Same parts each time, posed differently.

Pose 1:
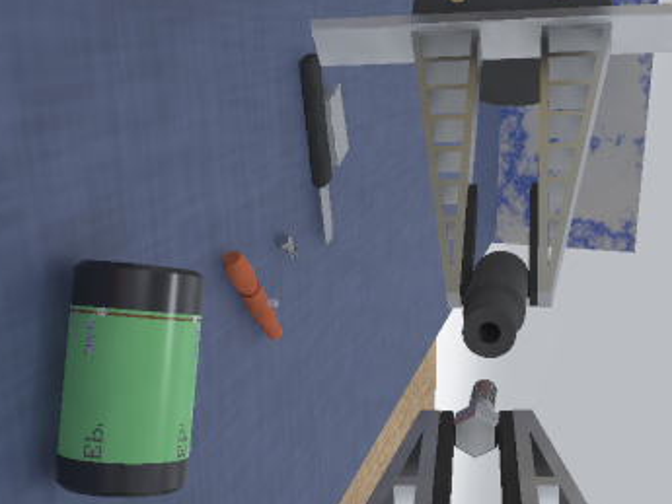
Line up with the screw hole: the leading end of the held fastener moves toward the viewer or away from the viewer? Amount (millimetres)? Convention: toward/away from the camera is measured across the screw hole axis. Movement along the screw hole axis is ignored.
toward, 1.0 mm
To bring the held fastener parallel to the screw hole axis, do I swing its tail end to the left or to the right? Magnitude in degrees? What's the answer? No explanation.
0°
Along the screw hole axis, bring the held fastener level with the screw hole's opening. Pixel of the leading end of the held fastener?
(495, 338)

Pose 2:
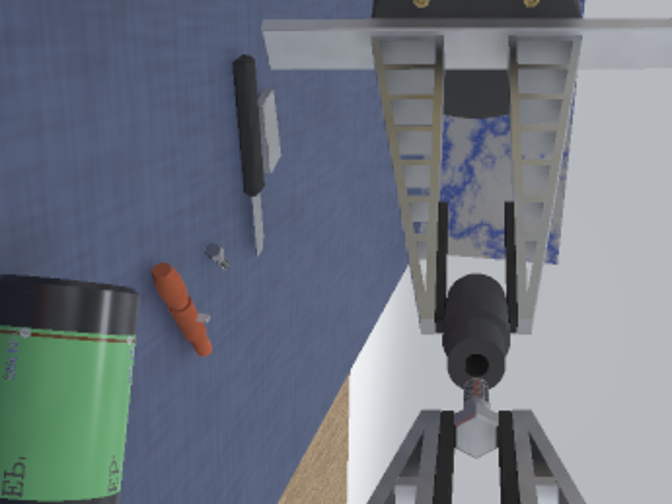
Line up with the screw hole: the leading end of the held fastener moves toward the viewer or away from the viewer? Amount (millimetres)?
0.0 mm
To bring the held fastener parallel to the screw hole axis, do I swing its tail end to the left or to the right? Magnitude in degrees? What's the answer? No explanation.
0°
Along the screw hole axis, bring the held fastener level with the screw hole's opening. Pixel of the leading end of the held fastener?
(476, 365)
